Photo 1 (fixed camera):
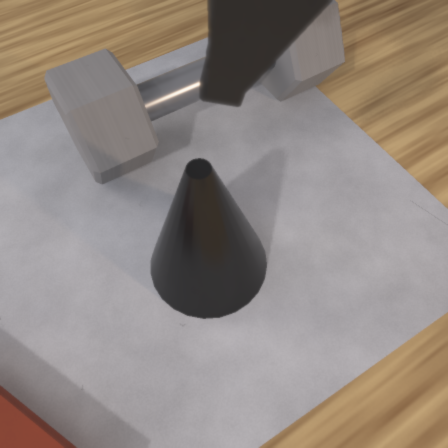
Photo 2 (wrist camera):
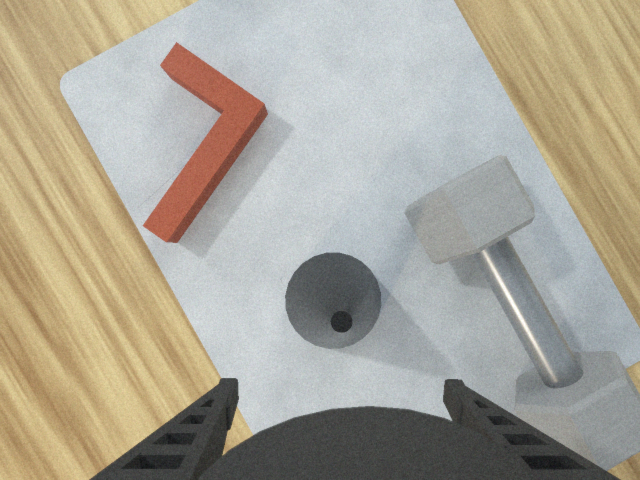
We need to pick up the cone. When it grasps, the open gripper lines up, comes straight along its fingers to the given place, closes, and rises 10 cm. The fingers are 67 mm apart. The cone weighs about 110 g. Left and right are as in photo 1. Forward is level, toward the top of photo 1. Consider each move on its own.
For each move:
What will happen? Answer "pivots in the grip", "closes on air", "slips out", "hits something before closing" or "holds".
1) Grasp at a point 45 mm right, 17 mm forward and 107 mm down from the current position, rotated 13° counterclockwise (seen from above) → closes on air
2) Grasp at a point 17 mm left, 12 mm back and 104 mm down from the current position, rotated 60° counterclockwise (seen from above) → slips out
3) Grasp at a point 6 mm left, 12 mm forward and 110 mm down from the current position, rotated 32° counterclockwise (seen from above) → holds
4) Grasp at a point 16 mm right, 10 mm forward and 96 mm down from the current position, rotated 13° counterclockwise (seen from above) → closes on air
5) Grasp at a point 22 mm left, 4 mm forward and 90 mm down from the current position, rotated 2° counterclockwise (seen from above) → slips out
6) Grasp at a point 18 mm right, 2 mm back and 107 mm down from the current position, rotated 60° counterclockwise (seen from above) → hits something before closing
